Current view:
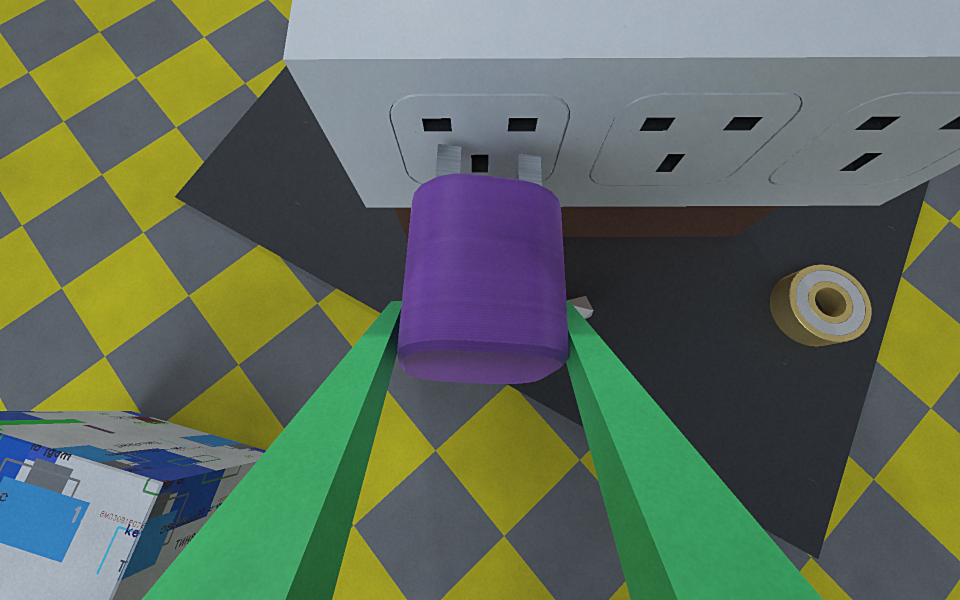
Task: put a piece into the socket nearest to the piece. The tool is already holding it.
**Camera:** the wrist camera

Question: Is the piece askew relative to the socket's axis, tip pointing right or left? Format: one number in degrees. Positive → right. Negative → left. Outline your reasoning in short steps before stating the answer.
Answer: Tip at (483, 175)
50 mm back along its center line: (479, 338)
If it were straight, that would be at (484, 342)
The difference has a component of 5.0 px left
At about 3.86 px/mm, that's 5.0 / 3.86 = 1.3 mm
Its rear end leans asin(1.3 / 50) = 1° that way, so its tip points right
Answer: 1
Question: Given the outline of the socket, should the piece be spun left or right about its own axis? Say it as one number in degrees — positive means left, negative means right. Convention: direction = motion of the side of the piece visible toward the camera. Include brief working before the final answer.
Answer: Across its tip, its midline runs from (436, 170) to (529, 181)
Matched to the socket, that would run from (436, 175) to (531, 176)
So it's rolled about 8° right
Answer: 8
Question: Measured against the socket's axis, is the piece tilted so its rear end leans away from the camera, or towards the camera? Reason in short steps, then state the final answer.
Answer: If it were straight, the piece would be seen about 57° from end-on
It's seen about 52° from end-on
Its rear end leans 57 - 52 = 5° towards the camera, so its tip points away from the camera
Answer: Towards
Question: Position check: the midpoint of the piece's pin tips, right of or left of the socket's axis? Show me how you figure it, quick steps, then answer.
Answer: Tip at (483, 175), socket at (479, 148)
Gap along the axis ≈ 3.6 mm
Pushed straight in, it lands at (483, 165)
Its miss has a component of 3.7 px right
Scale that way ≈ 3.44 px/mm
Offset = 3.7 / 3.44 = 1.1 mm
Answer: Right
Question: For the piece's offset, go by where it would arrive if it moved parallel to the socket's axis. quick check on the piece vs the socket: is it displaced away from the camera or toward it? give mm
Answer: away from the camera, 8.2 mm
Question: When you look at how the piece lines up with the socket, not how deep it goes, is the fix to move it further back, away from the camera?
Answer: No
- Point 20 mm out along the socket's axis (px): (480, 212)
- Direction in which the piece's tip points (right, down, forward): [0.02, -0.93, 0.36]
